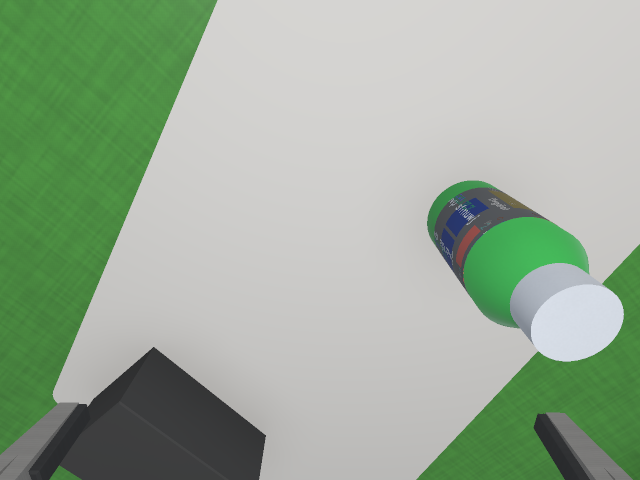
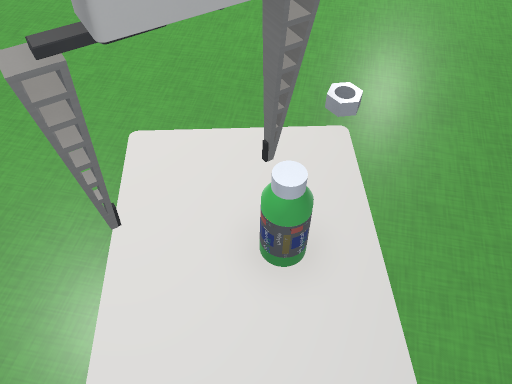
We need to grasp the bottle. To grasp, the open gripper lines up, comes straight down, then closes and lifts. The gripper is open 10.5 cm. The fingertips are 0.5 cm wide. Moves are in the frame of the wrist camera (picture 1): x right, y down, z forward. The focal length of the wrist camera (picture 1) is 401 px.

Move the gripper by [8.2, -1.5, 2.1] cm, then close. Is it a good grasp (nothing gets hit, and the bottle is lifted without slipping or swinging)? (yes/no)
no

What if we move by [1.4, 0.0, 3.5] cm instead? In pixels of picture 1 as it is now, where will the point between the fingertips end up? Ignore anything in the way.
[359, 368]

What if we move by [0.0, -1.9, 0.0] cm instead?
[313, 332]

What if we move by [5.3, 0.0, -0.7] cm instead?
[555, 429]
